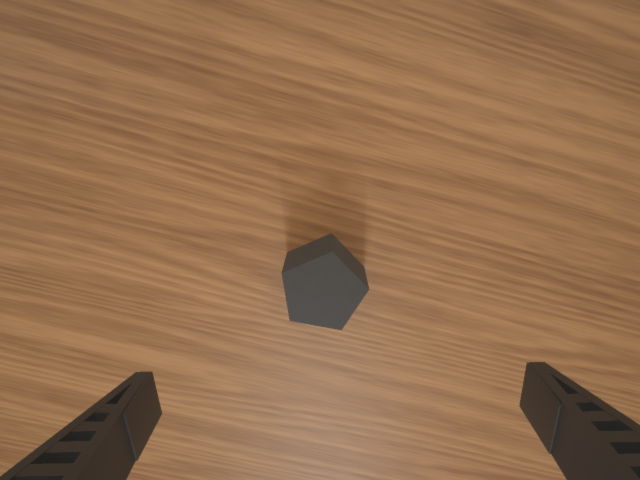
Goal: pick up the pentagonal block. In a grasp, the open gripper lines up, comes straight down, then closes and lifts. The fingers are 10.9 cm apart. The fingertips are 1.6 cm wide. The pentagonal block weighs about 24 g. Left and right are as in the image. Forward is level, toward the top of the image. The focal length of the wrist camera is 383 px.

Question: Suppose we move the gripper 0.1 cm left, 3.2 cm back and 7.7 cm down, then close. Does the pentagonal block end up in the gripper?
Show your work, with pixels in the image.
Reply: Open fingertips: (226, 335) and (437, 329)
Their height above the table: 1.0 cm
Way in: clear.
Between the pads: nothing. They close 0.2 cm to the side of it.
Answer: No.

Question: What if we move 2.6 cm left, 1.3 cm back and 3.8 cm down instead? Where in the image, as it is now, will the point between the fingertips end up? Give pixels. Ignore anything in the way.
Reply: (270, 348)

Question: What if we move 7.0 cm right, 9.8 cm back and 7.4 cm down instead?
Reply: (456, 436)

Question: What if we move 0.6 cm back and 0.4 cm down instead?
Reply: (336, 396)

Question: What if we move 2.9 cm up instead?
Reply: (340, 479)

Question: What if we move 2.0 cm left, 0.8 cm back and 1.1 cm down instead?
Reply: (276, 384)

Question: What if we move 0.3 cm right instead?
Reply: (349, 388)

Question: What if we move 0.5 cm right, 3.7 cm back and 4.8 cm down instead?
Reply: (344, 380)

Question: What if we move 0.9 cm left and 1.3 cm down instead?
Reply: (308, 359)
